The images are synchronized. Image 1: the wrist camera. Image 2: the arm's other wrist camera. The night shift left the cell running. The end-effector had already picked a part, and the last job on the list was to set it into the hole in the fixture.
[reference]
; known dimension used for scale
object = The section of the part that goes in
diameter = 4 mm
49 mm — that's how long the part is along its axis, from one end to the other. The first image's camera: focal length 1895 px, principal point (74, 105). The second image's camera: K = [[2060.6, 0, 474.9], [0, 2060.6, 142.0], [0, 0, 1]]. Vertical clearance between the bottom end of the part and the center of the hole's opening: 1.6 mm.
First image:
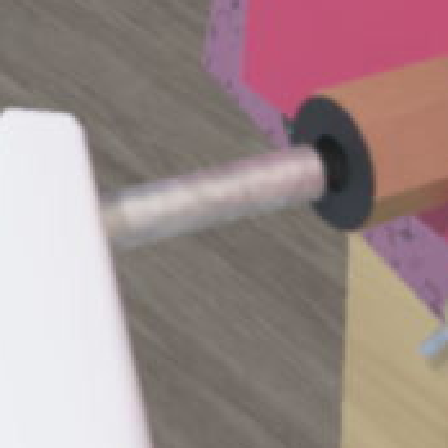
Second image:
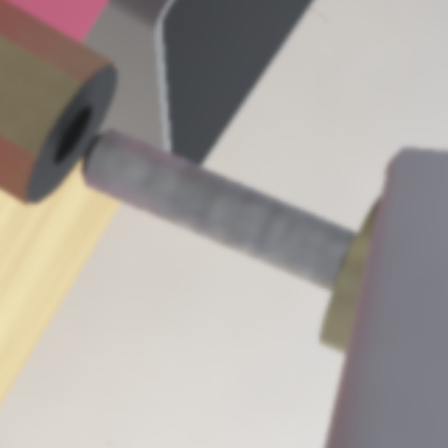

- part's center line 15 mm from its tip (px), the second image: (310, 247)
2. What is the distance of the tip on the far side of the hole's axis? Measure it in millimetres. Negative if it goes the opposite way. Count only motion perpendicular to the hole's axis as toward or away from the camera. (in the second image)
0
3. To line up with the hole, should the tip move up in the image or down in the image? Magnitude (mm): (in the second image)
0 mm
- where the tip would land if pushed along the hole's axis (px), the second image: (69, 141)
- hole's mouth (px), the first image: (332, 163)
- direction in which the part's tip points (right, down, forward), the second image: [-0.92, -0.38, 0.11]
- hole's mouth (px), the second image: (72, 134)
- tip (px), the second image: (91, 154)
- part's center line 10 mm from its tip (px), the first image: (188, 202)
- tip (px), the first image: (317, 170)
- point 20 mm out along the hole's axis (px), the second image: (348, 295)
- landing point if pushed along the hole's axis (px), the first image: (336, 164)
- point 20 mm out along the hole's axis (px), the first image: (86, 237)
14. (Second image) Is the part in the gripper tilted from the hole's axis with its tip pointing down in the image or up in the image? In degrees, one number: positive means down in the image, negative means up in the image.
7
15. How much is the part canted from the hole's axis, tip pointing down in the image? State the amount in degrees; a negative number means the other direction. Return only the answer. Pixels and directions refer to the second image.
7
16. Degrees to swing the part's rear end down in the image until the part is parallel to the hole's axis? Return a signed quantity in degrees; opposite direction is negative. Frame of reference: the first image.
3
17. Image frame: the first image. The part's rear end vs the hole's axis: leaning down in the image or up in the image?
up
